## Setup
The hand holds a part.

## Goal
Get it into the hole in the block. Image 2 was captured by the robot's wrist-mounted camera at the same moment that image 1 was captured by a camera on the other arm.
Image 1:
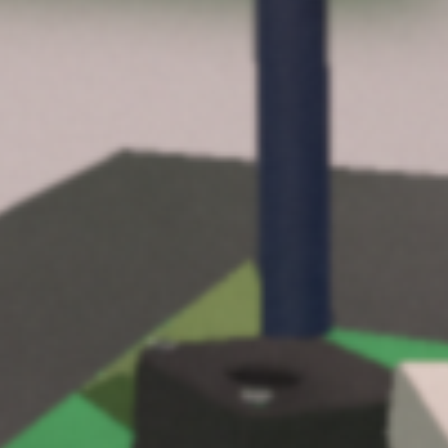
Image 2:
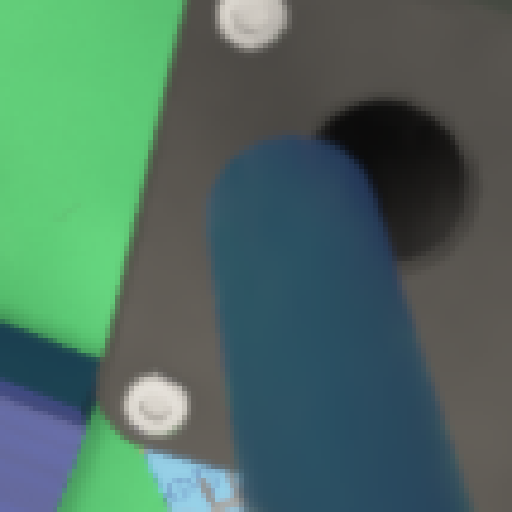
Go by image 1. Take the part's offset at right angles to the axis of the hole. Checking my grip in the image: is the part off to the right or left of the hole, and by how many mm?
Right, 5.1 mm
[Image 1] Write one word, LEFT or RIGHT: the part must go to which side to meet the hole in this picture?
LEFT
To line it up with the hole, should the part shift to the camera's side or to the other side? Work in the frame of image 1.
the other side
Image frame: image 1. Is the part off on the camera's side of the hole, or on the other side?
the camera's side
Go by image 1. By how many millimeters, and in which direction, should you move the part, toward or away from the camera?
4.7 mm away from the camera
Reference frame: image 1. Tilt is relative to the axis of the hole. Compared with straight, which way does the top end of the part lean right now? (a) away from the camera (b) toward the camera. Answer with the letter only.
a
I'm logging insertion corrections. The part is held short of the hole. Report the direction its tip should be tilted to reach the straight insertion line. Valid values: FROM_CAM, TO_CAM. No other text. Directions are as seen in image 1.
FROM_CAM
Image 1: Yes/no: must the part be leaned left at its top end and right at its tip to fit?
no
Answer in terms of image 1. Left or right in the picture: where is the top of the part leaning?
Left
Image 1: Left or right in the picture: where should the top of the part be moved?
Right
